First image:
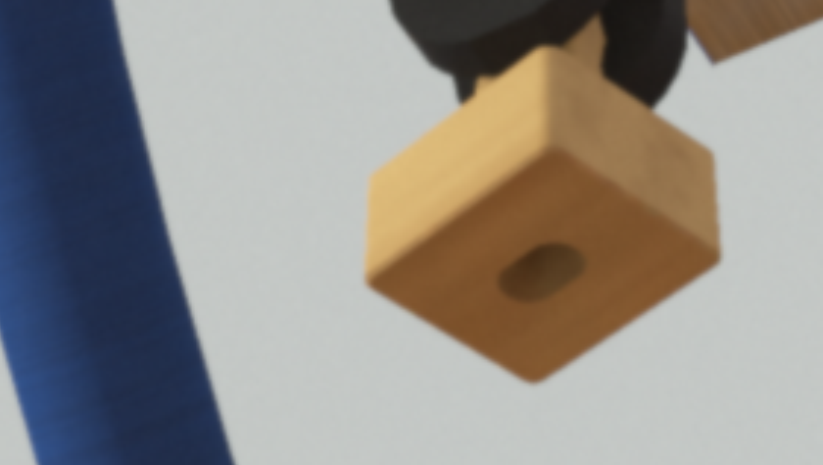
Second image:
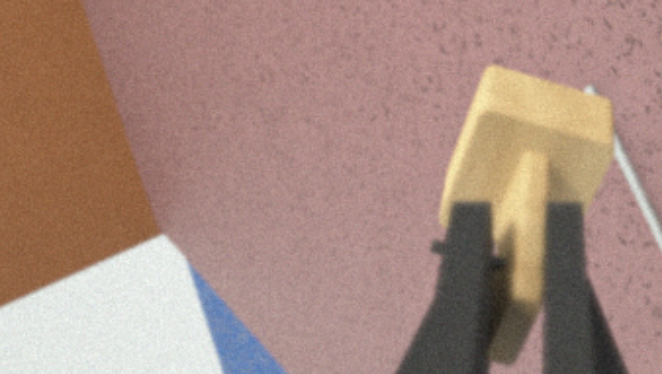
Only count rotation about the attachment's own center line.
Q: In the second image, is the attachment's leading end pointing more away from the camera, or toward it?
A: away

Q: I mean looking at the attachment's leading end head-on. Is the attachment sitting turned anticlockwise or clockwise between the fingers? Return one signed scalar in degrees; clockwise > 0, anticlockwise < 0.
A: -19
